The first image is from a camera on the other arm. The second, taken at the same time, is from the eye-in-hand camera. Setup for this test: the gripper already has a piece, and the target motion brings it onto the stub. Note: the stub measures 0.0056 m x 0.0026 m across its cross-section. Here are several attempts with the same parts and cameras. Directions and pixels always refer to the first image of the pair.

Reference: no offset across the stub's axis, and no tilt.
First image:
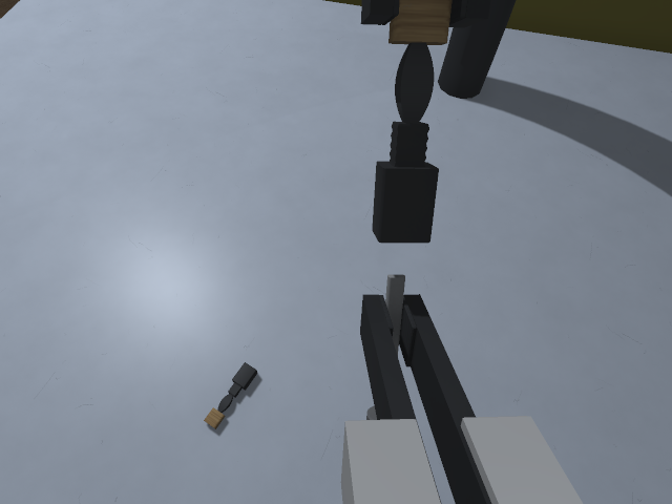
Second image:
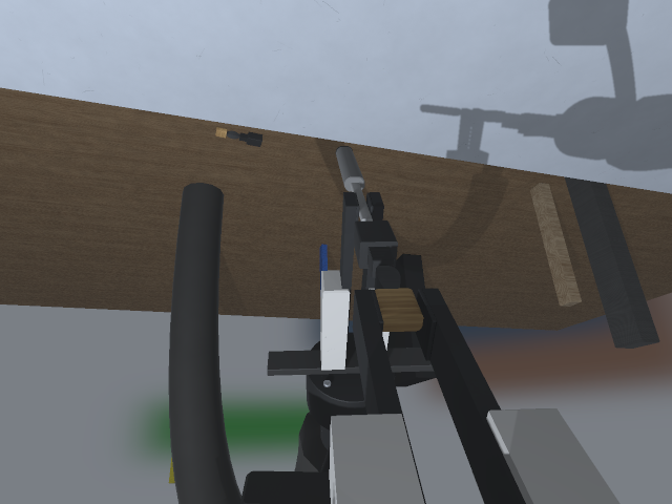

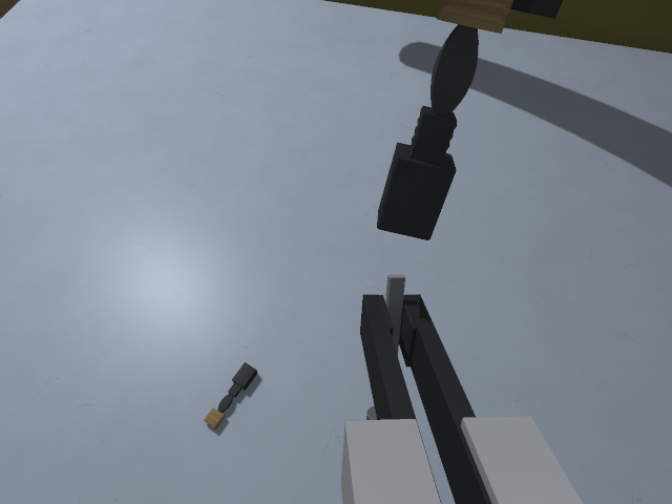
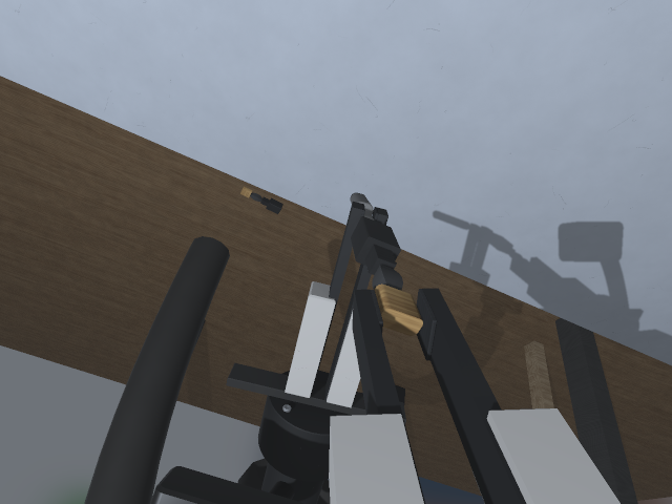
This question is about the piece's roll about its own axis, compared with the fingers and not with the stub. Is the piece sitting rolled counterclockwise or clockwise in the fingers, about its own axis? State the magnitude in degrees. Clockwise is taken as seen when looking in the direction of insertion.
Clockwise, 23 degrees
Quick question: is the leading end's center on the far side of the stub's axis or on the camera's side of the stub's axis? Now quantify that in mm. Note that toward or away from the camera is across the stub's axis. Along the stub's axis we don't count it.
Camera's side, 2 mm
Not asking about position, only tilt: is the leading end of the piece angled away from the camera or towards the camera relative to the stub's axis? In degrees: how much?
Away, 12 degrees
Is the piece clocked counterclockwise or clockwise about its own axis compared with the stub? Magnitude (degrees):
Clockwise, 10 degrees
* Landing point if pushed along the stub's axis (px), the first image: [398, 279]

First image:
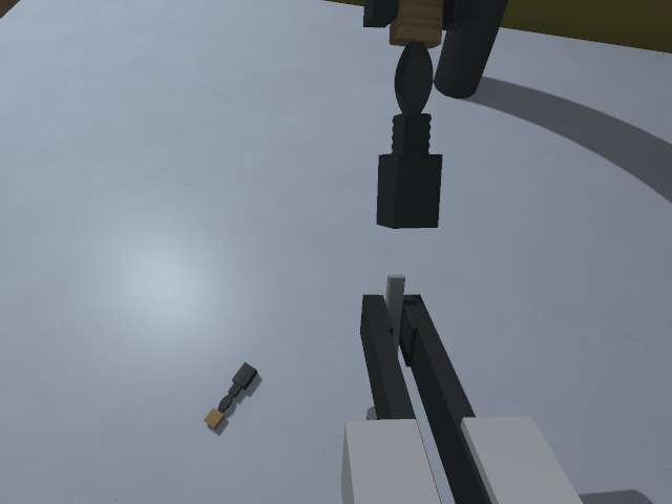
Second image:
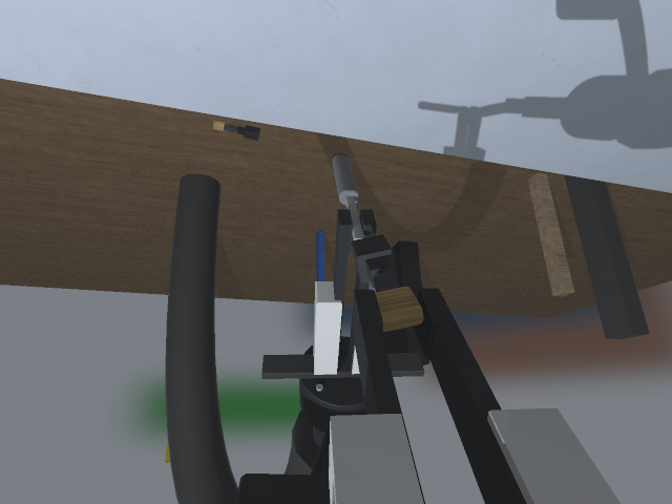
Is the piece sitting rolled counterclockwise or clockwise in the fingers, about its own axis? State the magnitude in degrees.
Counterclockwise, 12 degrees
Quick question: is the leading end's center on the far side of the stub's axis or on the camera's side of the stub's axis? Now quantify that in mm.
Far side, 4 mm
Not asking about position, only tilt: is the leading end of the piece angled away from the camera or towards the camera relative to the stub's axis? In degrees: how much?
Towards, 10 degrees
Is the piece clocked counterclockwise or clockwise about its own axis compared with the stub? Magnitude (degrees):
Counterclockwise, 13 degrees
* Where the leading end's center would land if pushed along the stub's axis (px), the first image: [402, 271]

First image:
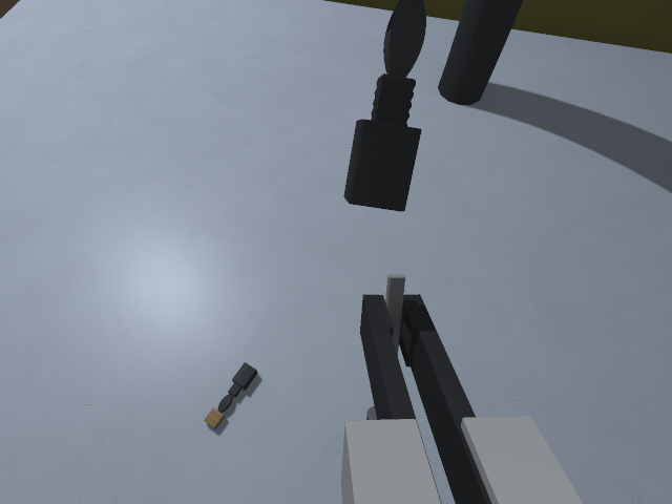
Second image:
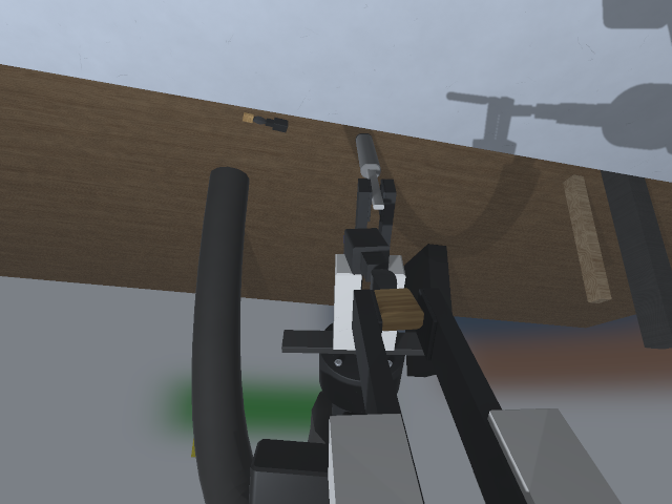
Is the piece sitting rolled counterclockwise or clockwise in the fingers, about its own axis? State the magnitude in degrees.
0 degrees
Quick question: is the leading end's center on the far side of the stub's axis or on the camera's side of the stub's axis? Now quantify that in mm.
Camera's side, 8 mm
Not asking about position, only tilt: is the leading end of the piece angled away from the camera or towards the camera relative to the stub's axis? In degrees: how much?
Towards, 7 degrees
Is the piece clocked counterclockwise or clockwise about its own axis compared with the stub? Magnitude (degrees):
0 degrees
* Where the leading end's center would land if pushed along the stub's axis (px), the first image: [367, 284]
